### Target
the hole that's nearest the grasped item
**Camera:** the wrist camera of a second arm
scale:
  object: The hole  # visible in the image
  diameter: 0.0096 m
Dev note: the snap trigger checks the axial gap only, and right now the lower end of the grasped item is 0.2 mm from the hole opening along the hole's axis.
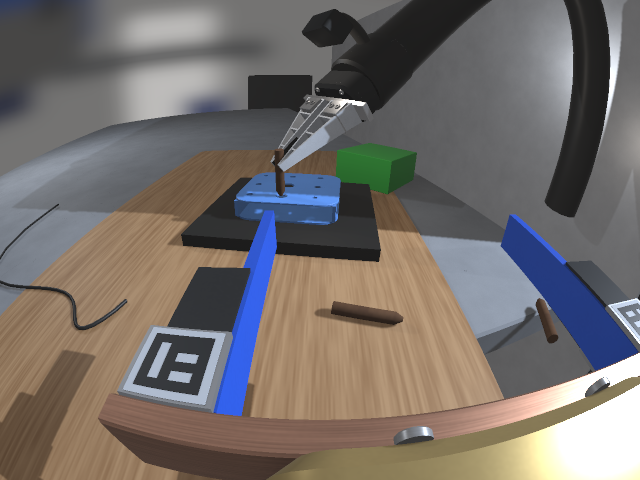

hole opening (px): [281, 195]
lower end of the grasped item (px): [280, 195]
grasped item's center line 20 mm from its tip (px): [279, 174]
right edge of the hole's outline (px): [286, 195]
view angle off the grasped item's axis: 67°
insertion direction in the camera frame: [-0.03, 0.88, 0.48]
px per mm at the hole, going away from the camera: 0.4
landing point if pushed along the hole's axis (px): [280, 195]
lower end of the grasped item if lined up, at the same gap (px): [281, 195]
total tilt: 3°
